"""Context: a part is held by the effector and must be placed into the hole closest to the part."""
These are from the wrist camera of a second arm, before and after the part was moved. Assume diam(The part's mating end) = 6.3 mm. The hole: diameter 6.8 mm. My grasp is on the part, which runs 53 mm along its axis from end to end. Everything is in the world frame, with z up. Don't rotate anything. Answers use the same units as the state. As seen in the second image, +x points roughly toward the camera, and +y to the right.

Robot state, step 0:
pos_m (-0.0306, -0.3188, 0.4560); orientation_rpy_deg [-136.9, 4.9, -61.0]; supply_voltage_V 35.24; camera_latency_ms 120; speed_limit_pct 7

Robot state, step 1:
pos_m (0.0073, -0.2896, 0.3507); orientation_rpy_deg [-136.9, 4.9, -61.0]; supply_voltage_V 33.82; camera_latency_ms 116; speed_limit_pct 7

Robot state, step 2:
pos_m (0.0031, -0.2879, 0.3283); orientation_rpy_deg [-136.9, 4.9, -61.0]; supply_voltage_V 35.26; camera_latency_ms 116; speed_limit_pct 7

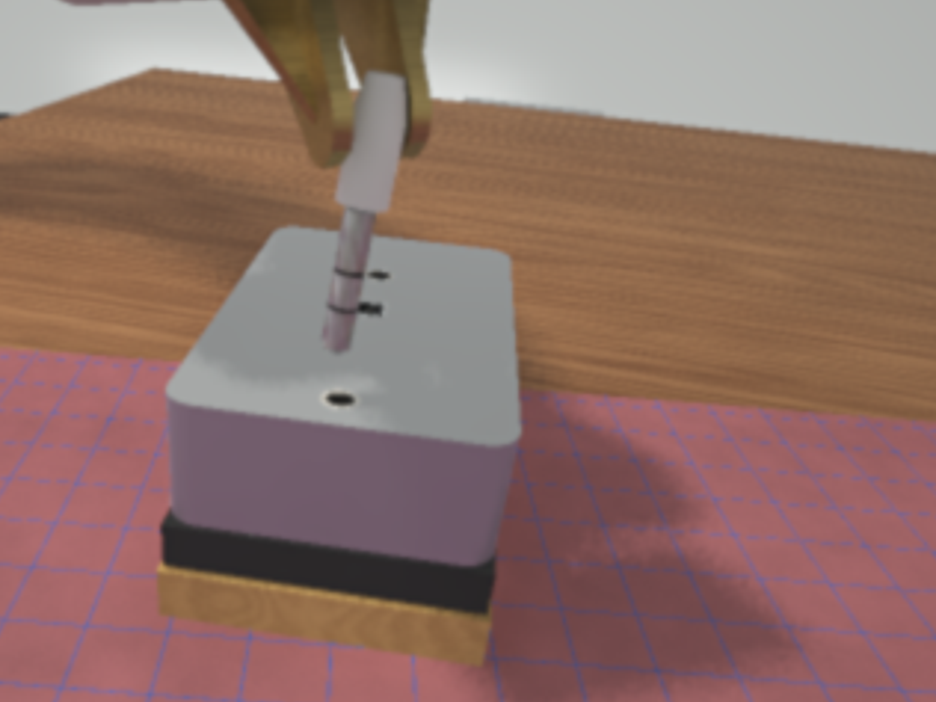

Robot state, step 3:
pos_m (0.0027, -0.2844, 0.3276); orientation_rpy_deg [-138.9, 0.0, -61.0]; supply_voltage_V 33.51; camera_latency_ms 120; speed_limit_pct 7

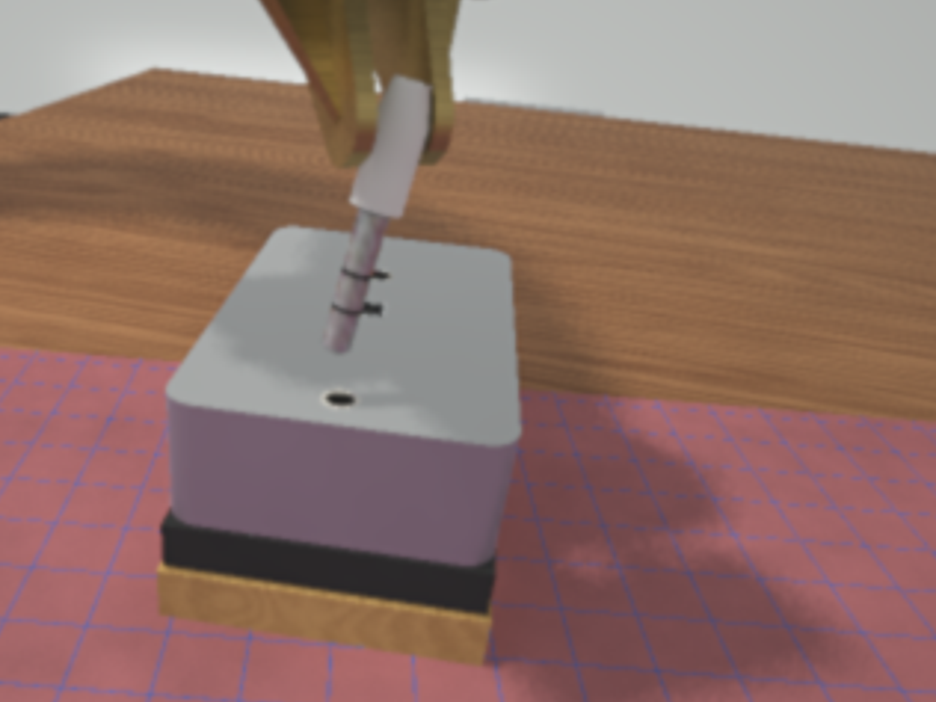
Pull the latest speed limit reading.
7%
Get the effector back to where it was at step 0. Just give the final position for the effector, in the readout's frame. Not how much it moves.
(-0.0306, -0.3188, 0.4560)
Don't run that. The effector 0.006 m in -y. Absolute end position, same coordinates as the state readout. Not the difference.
(0.0027, -0.2904, 0.3276)
